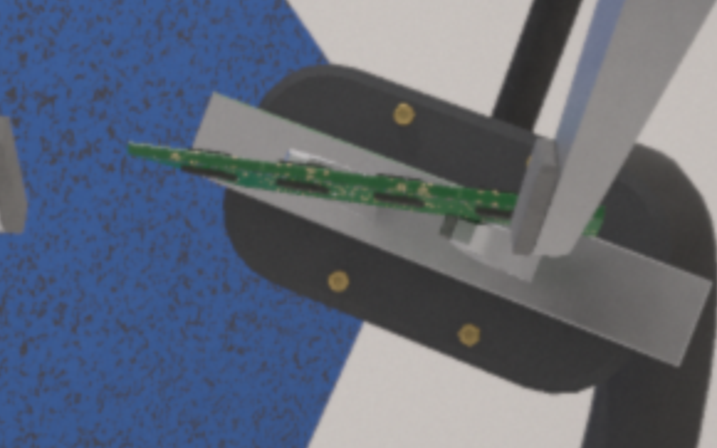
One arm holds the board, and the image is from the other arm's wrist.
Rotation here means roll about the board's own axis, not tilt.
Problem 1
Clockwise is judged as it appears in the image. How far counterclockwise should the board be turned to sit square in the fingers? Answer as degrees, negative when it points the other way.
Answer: -13
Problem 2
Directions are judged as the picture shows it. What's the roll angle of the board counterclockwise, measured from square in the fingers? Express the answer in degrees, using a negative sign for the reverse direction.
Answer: 13
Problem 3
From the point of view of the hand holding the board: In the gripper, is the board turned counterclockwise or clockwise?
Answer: clockwise
